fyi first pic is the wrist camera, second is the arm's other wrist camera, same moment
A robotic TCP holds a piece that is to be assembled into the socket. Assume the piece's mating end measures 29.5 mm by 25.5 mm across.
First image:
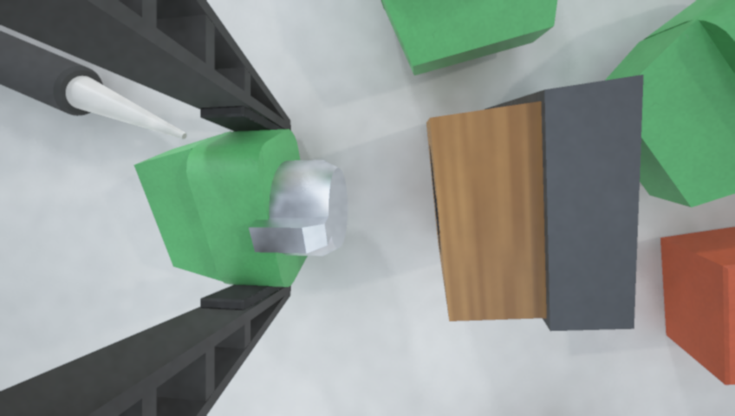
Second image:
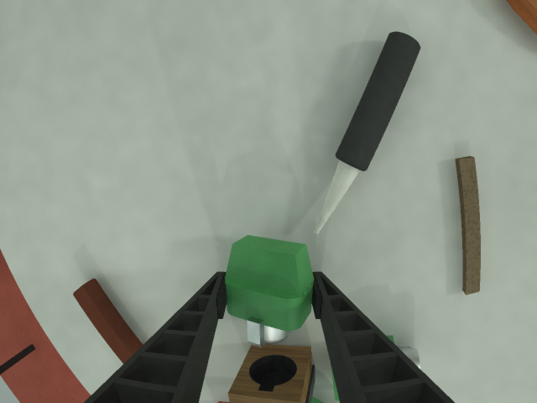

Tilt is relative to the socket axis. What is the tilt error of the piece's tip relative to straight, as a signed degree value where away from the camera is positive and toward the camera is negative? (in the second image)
+2°

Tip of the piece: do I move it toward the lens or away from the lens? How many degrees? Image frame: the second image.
Toward the lens, 2°

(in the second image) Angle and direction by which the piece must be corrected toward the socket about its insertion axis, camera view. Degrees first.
12° counterclockwise

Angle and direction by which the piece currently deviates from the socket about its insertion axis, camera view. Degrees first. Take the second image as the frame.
12° clockwise

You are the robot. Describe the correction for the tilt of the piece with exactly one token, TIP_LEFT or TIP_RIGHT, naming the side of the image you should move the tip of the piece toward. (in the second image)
TIP_RIGHT

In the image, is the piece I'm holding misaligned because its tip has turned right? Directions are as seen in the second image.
No

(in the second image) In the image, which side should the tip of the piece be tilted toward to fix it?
Right

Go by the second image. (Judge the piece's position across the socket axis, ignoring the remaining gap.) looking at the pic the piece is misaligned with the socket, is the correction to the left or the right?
to the left

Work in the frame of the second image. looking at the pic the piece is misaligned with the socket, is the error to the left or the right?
to the right

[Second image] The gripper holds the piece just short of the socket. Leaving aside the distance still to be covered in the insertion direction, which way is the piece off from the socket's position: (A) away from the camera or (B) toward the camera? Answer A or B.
A

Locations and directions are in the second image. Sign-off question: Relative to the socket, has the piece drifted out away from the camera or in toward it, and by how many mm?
Out away from the camera, 3.3 mm

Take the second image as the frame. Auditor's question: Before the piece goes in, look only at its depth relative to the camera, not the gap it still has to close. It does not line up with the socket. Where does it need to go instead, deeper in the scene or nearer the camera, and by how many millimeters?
Nearer the camera, 3.3 mm
